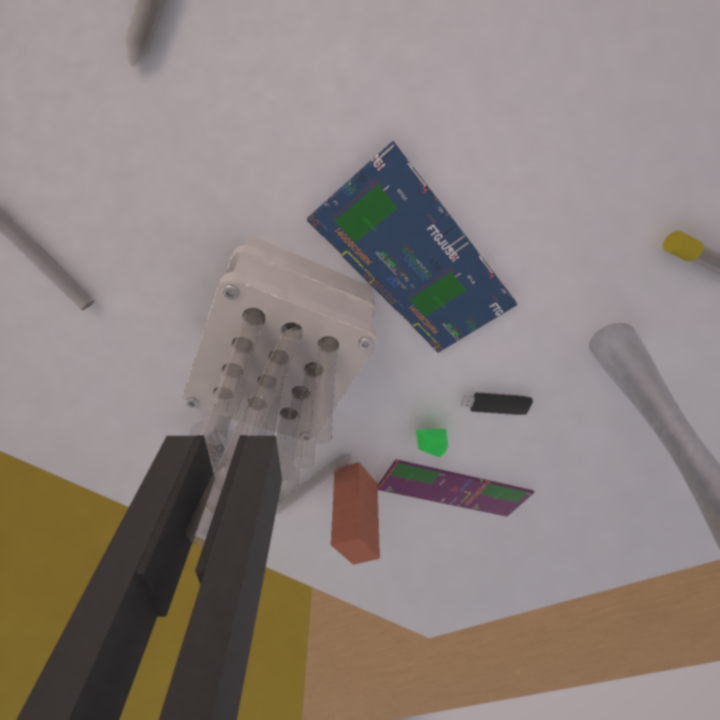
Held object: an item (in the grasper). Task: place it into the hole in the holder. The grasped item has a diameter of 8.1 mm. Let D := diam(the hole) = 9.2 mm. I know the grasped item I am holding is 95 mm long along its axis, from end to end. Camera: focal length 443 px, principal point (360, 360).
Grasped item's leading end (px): (294, 328)
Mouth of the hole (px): (292, 331)
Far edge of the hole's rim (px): (290, 339)
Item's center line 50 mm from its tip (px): (254, 415)
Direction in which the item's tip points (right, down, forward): [0.17, -0.66, 0.74]
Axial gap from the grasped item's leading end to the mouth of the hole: 1 mm
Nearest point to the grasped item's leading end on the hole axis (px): (291, 333)
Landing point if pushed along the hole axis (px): (295, 327)
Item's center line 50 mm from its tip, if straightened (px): (278, 416)
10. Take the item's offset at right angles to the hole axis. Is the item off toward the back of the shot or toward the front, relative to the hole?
Toward the front
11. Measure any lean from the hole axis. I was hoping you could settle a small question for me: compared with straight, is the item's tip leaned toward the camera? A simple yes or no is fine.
Yes
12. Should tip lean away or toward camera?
away
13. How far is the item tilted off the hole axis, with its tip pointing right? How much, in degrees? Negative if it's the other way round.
+9.3
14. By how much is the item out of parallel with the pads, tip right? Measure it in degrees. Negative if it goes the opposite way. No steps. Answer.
+9.7
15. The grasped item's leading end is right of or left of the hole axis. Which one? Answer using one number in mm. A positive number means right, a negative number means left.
+1
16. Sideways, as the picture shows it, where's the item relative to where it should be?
Too far right
